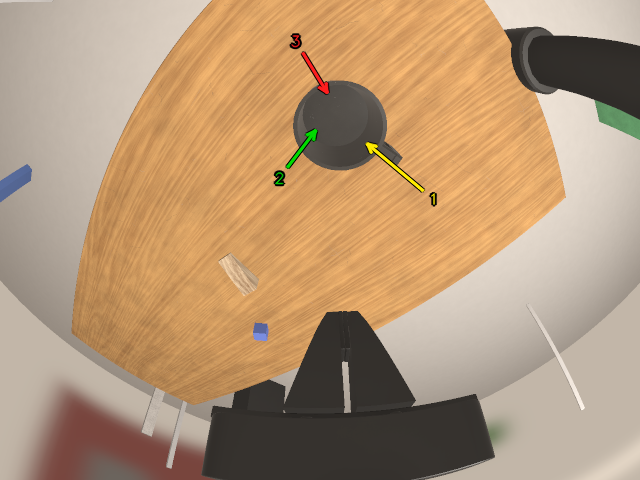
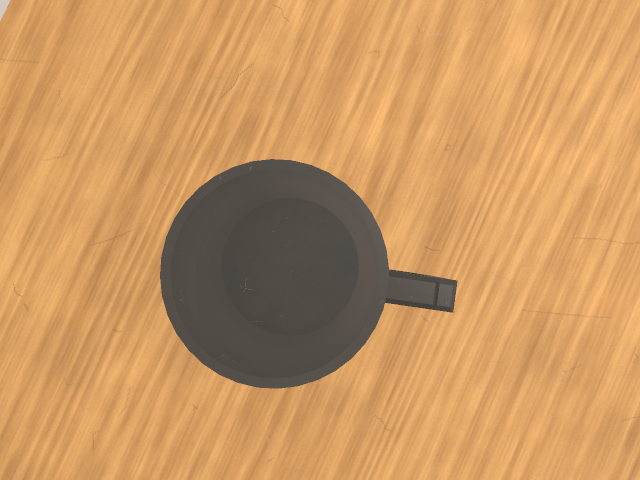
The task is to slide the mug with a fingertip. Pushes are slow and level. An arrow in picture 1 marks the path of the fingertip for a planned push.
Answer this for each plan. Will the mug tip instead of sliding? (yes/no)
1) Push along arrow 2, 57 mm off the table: no
